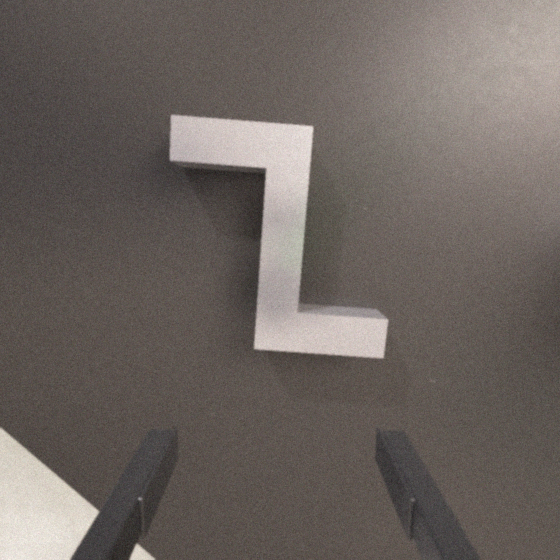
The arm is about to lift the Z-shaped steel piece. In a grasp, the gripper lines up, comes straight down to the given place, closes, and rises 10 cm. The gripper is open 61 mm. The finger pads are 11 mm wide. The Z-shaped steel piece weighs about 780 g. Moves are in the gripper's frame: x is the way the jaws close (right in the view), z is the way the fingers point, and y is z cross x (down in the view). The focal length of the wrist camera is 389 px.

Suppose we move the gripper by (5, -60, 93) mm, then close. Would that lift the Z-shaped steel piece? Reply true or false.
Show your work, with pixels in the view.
Open fingertips: (230, 234) and (346, 235)
Their height above the table: 13 mm
Way in: clear.
The fingers overlap it by 11 mm from their tips.
Width at the pads: 20 mm
Once gripped, the pads press on it head-on.
Weight: about 780 g
Center of mass: (282, 241), 4 mm horizontally from the middle of where it's gripped
The pads can hold that.
Answer: true

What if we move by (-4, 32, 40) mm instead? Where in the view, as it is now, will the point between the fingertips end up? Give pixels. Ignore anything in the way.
(268, 460)

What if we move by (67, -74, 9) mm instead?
(497, 201)

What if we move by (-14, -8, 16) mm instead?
(236, 395)

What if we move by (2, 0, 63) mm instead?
(282, 366)
